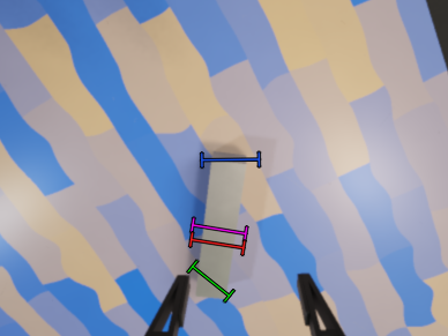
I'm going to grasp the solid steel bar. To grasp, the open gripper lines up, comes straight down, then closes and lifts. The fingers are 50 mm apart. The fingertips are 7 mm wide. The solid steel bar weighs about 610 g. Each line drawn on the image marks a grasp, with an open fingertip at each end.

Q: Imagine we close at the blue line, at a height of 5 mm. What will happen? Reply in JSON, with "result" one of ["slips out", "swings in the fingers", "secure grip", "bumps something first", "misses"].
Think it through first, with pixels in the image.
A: Open fingertips: [201, 160] and [259, 159]
Way in: clear.
The fingers overlap it by 13 mm from their tips.
Width at the pads: 30 mm
Once gripped, the pads press on it about 5° from head-on.
Weight: about 610 g
Center of mass: [219, 228], 70 mm horizontally from the middle of where it's gripped
That's more twist than the pads can resist.
Answer: {"result": "swings in the fingers"}
